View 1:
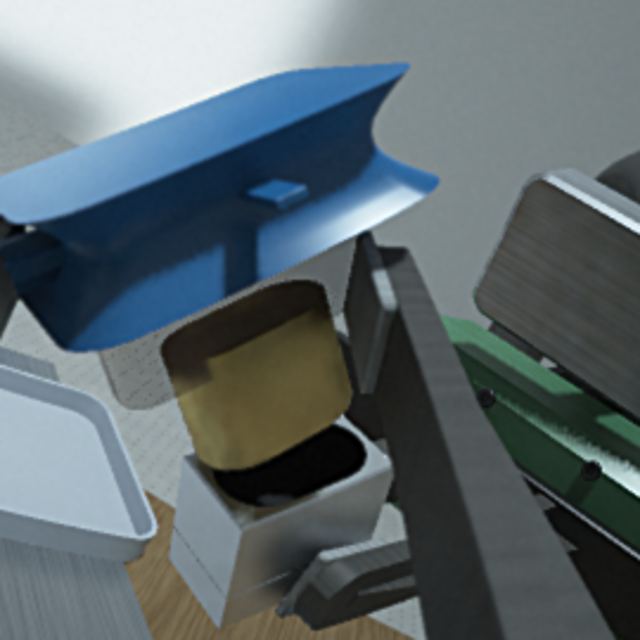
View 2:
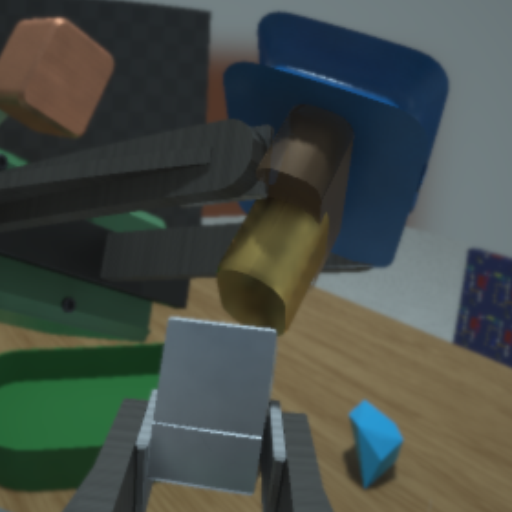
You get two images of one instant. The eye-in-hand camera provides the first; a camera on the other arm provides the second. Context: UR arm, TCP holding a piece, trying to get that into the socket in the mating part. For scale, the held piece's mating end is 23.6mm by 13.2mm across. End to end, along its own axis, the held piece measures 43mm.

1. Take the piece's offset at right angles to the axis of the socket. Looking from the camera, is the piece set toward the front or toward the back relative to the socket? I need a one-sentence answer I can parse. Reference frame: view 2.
It is set toward the back.

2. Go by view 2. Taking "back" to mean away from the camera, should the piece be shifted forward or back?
forward

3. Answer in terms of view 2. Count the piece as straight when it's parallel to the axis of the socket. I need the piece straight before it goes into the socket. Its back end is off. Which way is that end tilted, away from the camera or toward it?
Away from the camera.

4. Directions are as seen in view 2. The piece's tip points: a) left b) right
a

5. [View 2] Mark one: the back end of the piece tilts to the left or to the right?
right

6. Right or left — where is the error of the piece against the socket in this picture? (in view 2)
Right

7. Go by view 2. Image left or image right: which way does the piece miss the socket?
Image right
